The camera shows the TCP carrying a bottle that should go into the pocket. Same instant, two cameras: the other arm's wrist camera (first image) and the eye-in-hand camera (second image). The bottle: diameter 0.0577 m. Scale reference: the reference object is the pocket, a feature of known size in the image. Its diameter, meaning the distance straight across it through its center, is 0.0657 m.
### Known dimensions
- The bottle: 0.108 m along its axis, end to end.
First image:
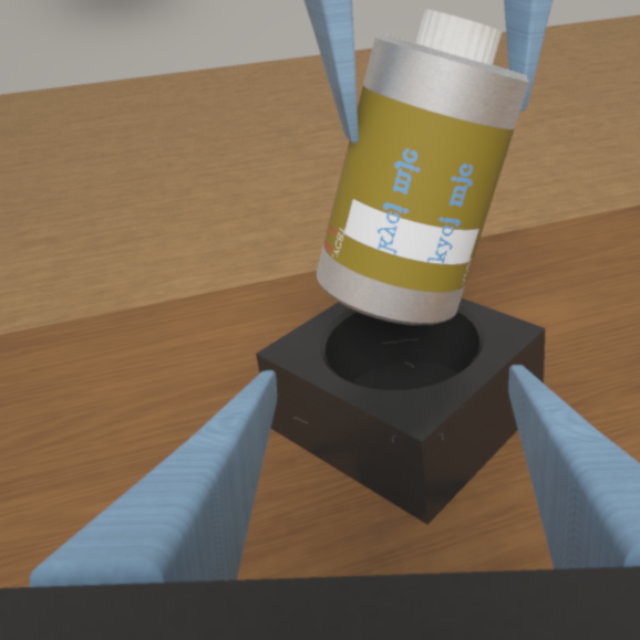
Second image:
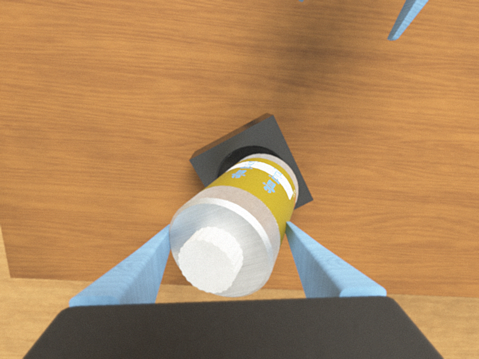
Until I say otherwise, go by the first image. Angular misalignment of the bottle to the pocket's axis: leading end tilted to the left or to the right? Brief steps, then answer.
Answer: Leading end at [386, 294]
50 mm back along its center line: [419, 175]
If it were straight, that would be at [375, 177]
The difference has a component of 44.7 px to the right
At about 2.68 px/mm, that's 44.7 / 2.68 = 16.7 mm
Its back end leans asin(16.7 / 50) = 20° that way, so its leading end points to the left
=> Left

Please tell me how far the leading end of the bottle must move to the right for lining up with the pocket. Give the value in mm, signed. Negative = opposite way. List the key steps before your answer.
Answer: Leading end at [386, 294], pocket at [401, 337]
Gap along the axis ≈ 25.8 mm
Pushed straight in, it lands at [391, 347]
Its miss has a component of 11.7 px to the left
Scale that way ≈ 2.38 px/mm
Offset = 11.7 / 2.38 = 4.9 mm
=> 4.9

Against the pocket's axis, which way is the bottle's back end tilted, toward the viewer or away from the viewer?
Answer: Away

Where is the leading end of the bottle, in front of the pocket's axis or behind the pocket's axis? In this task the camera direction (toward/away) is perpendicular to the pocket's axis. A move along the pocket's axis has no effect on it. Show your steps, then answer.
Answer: The first image: leading end at [386, 294], pocket at [401, 337]
The second image: leading end at [263, 187], pocket at [252, 182]
Let g be the gap along the axis, d the offset away from the first image's camera, and s the offset to the right in the first image
s ≈ -4.9 mm
In the first image it looks 17.7 mm out along the axis: 0.82 g + 0.57 d + 0.01 s = 17.7
In the second image it looks 7.5 mm across the axis (right is positive): -0.58 d - 0.82 s = 7.5
Solving: g = 25.8 mm, d = -6.0 mm
=> In front
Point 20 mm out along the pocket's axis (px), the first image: [398, 297]
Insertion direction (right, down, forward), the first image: [0.06, 0.88, 0.47]
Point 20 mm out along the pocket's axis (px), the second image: [254, 189]
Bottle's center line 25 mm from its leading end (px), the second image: [254, 198]
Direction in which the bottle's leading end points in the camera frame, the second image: [0.33, -0.32, 0.89]
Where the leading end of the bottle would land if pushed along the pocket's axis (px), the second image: [259, 178]

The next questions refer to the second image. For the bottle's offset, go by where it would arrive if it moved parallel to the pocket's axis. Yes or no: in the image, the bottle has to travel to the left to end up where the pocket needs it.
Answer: Yes

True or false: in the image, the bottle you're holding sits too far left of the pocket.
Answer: False
